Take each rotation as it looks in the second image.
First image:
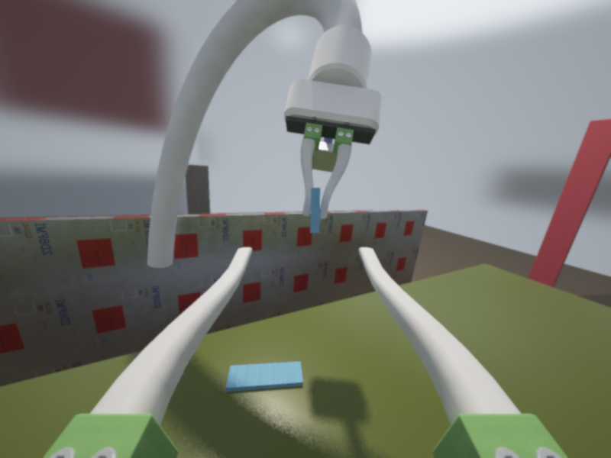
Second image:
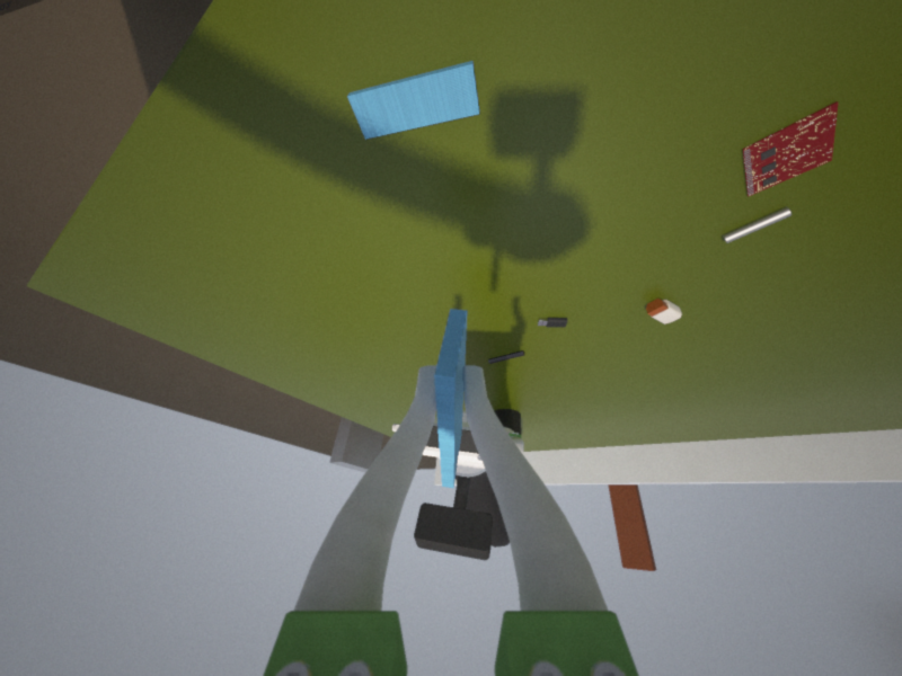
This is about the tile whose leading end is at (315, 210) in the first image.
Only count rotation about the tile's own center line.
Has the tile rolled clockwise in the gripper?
Yes

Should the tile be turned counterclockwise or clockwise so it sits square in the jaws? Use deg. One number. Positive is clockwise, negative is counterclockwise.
-9.0

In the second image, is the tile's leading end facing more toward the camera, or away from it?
Away
